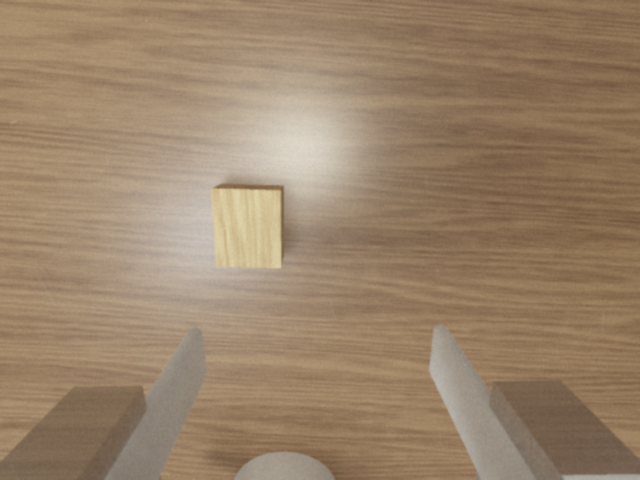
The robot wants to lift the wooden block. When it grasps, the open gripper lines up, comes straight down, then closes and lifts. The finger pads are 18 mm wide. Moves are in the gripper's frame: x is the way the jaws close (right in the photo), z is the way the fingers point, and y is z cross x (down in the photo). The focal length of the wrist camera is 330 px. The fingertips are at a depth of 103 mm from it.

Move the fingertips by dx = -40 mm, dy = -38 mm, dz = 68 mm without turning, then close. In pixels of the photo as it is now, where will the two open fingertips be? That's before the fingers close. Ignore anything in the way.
[157, 192] and [305, 191]

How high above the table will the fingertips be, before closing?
3 mm

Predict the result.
It's held firmly, and lifts cleanly.

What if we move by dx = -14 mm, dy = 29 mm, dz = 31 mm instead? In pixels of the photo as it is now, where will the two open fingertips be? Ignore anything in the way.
[201, 365] and [366, 363]

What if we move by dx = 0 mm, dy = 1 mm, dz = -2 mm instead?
[203, 358] and [432, 355]
